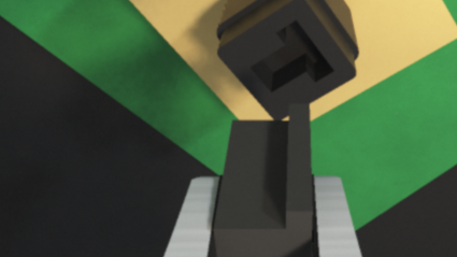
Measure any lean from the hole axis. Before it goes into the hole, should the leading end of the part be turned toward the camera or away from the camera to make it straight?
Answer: away

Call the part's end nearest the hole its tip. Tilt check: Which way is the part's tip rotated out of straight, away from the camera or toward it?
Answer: The tip is rotated 3.0° toward the camera.

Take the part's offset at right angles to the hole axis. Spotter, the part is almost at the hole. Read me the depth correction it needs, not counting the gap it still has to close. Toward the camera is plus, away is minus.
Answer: -1.3 mm

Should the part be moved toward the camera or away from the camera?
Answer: away from the camera

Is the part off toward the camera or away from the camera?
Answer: toward the camera

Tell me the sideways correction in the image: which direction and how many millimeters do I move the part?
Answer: Right, 3.2 mm

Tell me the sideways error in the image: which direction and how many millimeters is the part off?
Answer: Left, 3.2 mm

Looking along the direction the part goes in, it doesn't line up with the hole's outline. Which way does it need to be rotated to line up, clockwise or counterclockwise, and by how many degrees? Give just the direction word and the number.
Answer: counterclockwise 35.3

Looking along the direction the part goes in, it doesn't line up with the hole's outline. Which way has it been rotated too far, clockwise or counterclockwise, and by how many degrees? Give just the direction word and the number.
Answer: clockwise 35.3

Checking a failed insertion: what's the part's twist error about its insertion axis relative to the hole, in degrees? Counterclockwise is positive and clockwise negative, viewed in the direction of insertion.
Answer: -35.3°
